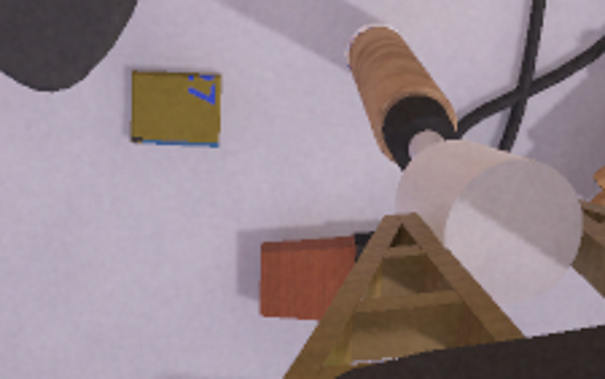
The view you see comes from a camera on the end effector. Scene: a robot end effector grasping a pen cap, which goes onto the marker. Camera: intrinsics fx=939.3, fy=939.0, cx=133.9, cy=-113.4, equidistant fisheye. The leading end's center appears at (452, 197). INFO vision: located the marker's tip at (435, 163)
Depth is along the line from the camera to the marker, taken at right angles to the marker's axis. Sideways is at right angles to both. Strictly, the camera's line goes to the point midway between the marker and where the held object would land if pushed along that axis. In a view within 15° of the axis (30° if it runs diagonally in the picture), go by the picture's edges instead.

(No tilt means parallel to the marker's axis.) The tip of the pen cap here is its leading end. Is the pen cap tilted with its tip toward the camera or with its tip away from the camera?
It's tilted 7° with its tip away from the camera.
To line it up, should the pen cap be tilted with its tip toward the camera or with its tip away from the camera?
Tilt it 7° with its tip toward the camera.
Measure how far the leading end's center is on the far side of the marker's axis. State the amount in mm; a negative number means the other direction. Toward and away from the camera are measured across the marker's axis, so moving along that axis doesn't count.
-2.5
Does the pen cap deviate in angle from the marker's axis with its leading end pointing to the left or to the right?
left
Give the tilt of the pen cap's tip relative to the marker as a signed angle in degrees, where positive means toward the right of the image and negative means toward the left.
-9°
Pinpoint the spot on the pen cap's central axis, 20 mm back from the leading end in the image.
(491, 219)
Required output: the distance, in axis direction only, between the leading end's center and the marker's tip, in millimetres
24.6
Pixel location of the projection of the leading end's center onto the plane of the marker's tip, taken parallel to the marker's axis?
(429, 152)
